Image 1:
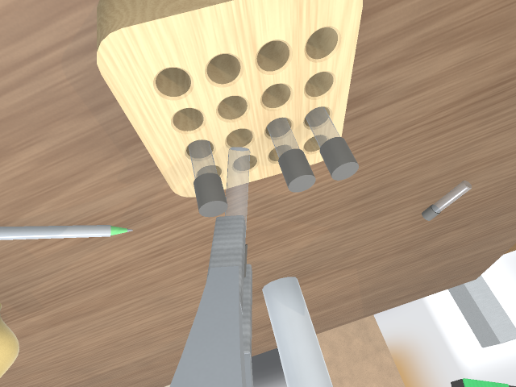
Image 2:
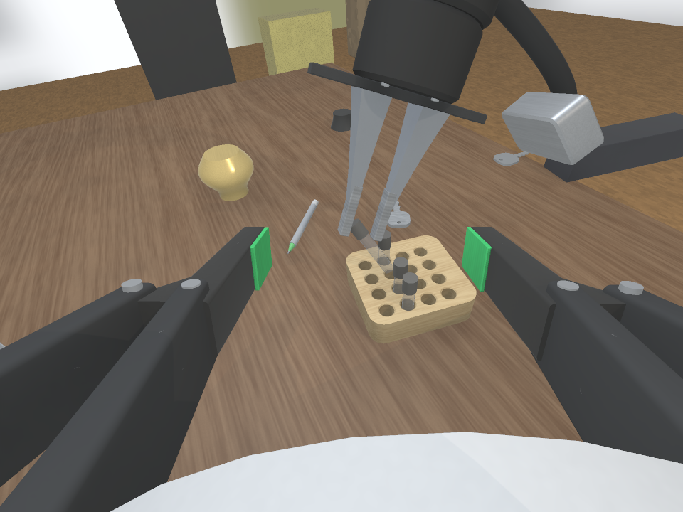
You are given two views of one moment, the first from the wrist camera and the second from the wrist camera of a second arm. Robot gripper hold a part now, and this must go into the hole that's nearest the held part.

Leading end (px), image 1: (239, 149)
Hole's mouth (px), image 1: (240, 139)
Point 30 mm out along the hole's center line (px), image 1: (259, 200)
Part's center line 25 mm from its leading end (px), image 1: (236, 211)
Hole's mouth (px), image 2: (391, 273)
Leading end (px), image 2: (389, 269)
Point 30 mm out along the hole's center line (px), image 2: (392, 245)
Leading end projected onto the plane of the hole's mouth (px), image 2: (389, 272)
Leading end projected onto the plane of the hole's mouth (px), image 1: (237, 142)

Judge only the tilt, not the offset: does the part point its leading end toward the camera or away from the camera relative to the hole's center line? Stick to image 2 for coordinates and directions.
Toward

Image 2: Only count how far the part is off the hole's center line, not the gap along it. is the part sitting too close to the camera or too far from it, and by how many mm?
too far from the camera, 0.7 mm

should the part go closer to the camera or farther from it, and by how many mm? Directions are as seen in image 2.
closer to the camera, 0.7 mm

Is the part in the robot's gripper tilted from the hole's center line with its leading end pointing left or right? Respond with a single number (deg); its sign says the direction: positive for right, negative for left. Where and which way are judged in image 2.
+34

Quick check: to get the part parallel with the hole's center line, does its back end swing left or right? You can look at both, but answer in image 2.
Right
